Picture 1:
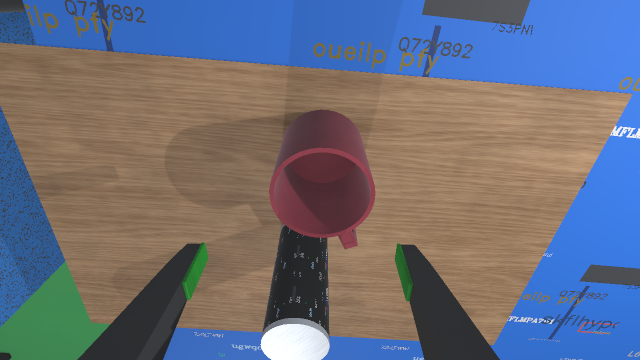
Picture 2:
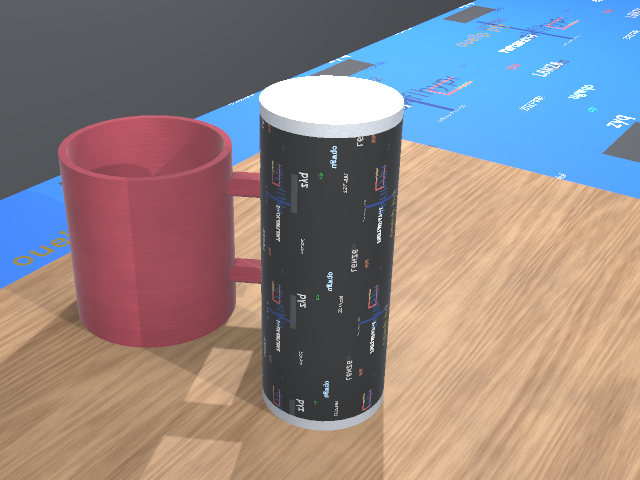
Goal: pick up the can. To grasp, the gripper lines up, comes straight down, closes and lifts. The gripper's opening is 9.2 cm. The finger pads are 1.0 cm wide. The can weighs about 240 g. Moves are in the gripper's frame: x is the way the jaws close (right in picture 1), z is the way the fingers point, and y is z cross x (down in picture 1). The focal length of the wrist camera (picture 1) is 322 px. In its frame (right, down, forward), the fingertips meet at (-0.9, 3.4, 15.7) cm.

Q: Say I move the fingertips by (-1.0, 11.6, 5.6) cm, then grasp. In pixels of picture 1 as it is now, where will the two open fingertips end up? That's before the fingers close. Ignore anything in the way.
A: (240, 310) and (352, 311)

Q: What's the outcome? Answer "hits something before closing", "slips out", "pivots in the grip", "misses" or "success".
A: success

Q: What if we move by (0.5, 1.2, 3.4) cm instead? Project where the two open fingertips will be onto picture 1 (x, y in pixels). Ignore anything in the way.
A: (235, 226) and (389, 227)

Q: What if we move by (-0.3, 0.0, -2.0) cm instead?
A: (186, 281) and (398, 282)

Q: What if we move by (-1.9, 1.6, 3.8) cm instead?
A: (200, 227) and (349, 227)

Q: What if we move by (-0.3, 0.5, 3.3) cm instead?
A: (221, 218) and (378, 219)
